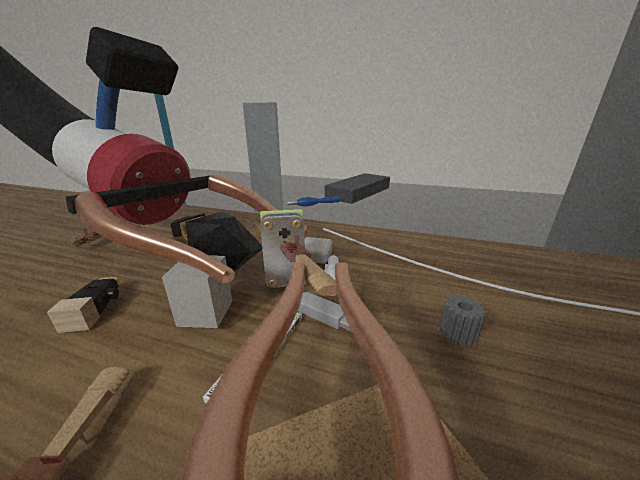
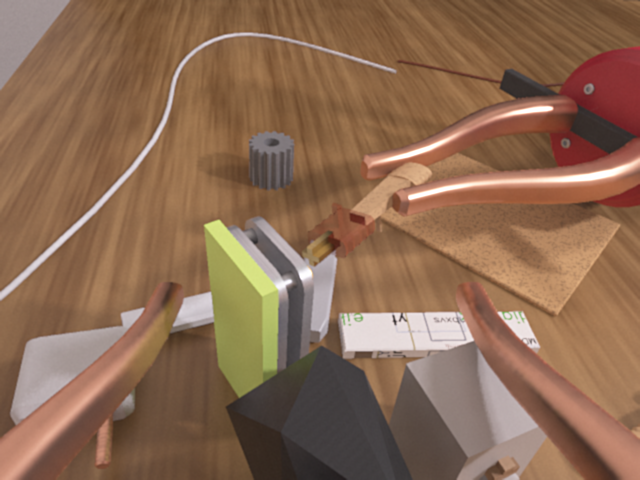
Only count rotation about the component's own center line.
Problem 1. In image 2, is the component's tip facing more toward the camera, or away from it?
toward
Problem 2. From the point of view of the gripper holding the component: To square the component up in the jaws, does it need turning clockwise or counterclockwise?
counterclockwise
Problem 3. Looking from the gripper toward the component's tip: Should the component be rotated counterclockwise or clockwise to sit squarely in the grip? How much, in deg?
counterclockwise, 12 degrees
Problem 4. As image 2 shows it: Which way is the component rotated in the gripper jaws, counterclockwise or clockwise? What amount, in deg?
counterclockwise, 12 degrees
